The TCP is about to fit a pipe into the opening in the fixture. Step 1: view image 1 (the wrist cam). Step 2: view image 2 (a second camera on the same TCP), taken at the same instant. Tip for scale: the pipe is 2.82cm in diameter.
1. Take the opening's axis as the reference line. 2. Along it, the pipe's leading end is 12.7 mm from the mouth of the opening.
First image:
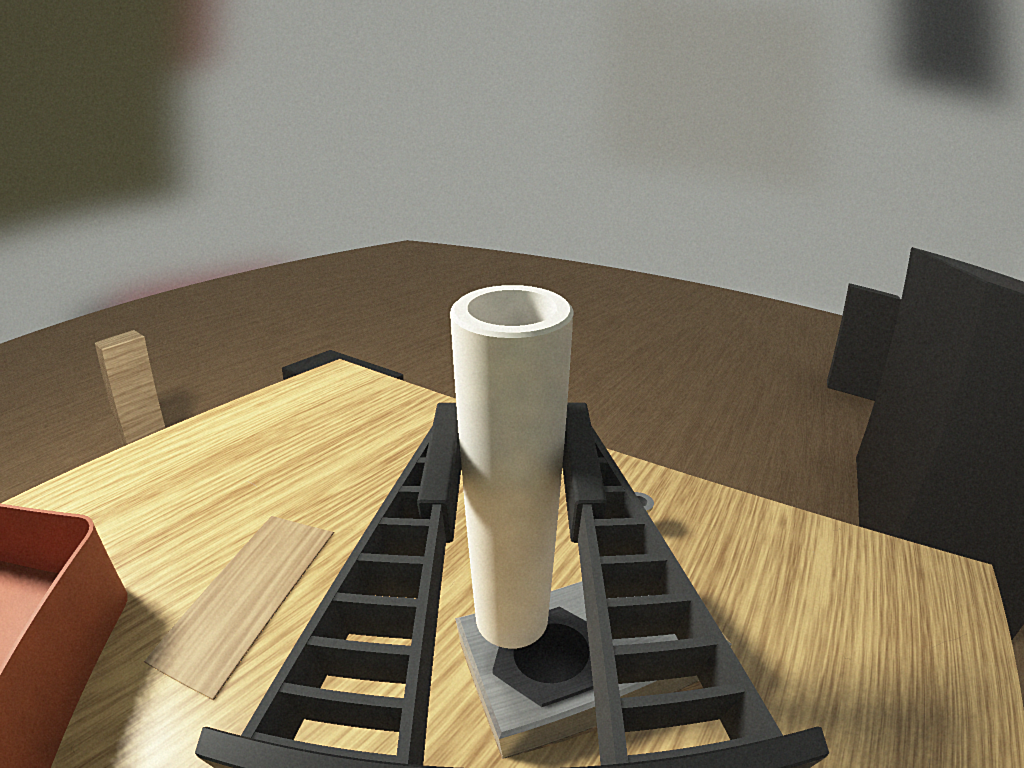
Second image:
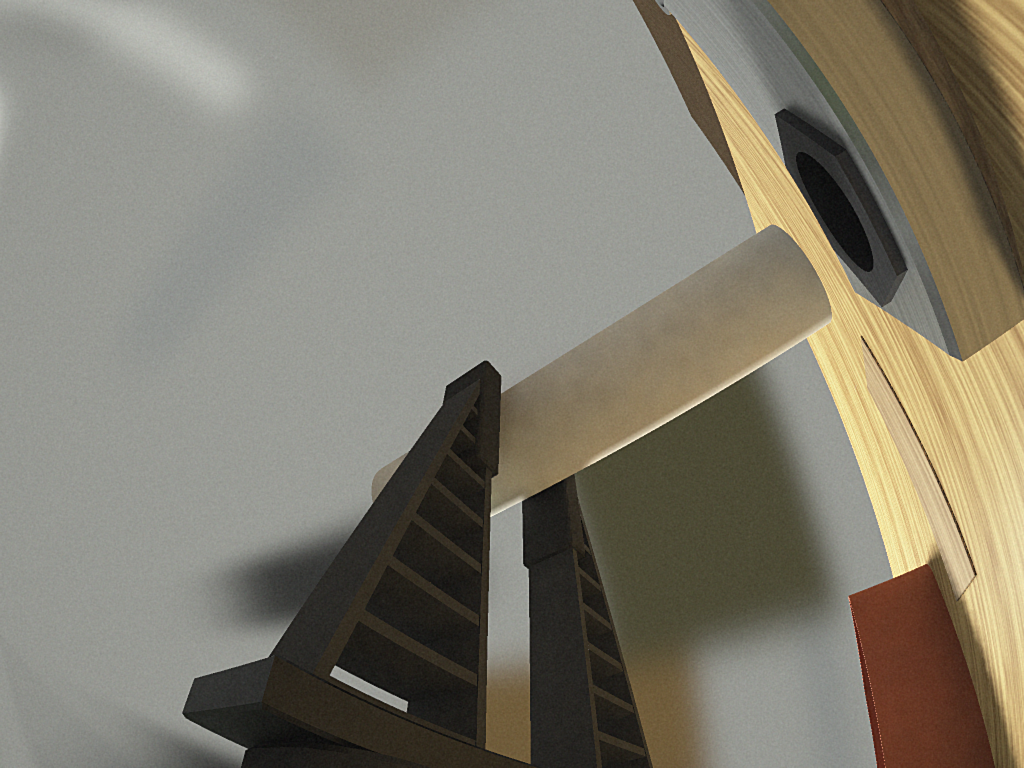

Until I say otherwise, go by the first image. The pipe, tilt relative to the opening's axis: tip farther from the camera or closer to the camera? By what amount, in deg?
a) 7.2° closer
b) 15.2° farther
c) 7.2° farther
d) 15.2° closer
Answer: c

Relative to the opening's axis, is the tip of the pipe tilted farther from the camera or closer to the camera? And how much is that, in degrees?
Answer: farther, 7.2°

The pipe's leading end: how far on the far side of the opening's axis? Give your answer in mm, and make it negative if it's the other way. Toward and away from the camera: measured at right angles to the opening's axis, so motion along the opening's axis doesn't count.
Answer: 9.4

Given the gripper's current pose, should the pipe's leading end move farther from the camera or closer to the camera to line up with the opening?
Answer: closer

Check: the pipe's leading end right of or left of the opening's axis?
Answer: left

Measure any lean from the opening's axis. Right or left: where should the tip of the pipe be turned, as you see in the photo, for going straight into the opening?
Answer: right

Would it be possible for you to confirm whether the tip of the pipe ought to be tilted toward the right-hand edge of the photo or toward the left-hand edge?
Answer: It ought to be tilted toward the right-hand edge.

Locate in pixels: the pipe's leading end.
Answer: (512, 617)

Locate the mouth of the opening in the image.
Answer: (551, 652)

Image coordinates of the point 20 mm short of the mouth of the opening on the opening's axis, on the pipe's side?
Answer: (551, 622)

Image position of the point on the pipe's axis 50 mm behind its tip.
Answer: (512, 538)

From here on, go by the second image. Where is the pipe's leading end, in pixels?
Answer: (799, 274)

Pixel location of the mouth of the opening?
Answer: (834, 211)

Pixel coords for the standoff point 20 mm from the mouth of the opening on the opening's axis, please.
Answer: (762, 256)

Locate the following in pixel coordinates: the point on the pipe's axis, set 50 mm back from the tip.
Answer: (633, 376)

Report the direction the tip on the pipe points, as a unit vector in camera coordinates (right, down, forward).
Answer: [0.80, -0.50, -0.32]

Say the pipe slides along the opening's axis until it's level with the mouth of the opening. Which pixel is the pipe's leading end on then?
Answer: (840, 249)

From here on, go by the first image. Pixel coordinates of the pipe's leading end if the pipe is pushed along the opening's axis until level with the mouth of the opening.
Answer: (513, 636)

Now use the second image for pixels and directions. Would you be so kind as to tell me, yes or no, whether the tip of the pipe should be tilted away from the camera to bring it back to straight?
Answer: No
